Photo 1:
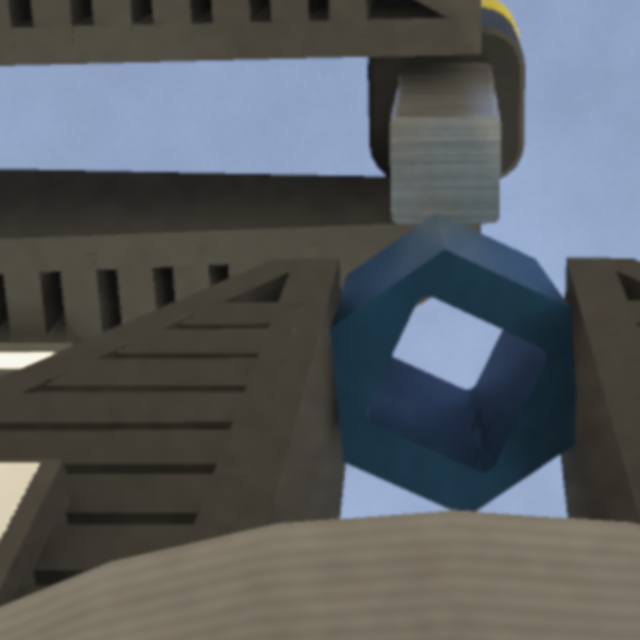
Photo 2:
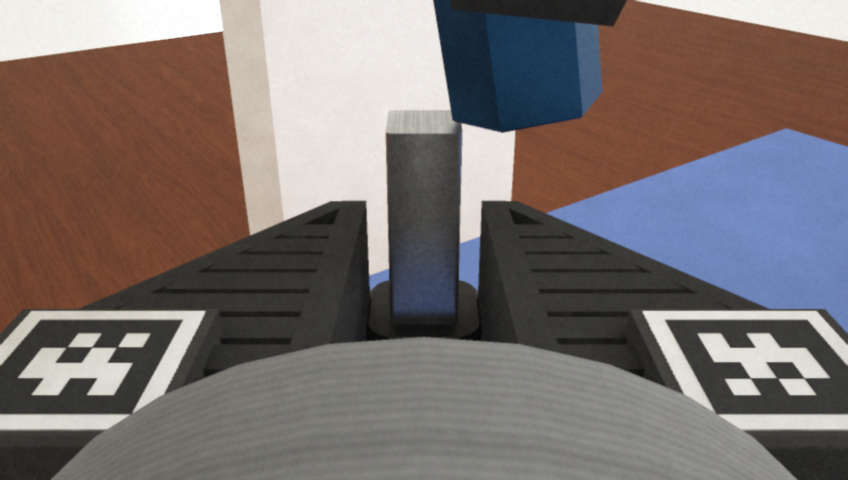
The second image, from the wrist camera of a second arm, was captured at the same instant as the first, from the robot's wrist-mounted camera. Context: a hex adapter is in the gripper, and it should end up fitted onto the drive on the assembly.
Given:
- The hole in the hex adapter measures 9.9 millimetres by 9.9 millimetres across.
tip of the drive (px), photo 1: (445, 171)
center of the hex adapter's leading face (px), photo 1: (445, 320)
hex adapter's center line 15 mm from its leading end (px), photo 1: (451, 354)
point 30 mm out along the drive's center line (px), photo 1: (443, 281)
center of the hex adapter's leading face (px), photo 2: (527, 108)
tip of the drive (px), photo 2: (424, 121)
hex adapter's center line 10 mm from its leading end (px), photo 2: (518, 28)
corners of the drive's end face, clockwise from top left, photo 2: (388, 110), (459, 110), (462, 133), (385, 133)
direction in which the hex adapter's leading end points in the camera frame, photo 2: [0.17, 0.89, 0.42]
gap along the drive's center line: 1.7 mm
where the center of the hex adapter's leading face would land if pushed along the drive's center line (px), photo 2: (526, 121)
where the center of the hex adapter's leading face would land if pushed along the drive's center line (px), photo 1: (445, 313)
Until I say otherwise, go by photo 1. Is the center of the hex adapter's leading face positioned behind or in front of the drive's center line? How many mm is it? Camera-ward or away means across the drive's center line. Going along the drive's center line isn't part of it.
13.1 mm behind
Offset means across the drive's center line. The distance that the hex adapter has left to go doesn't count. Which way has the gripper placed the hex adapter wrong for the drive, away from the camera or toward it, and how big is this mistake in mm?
Away from the camera, 13.1 mm.
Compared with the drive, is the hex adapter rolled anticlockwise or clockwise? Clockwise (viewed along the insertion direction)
clockwise
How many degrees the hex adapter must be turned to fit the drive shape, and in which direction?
25.7° counterclockwise
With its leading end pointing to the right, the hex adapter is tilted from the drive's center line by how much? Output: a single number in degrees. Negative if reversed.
-1.8
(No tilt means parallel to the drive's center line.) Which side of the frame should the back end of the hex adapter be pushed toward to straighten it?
Left
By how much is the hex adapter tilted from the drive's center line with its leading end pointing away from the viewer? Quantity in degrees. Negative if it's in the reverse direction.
+9.9
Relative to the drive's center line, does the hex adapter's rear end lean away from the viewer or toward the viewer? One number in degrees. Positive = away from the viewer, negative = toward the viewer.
-9.9
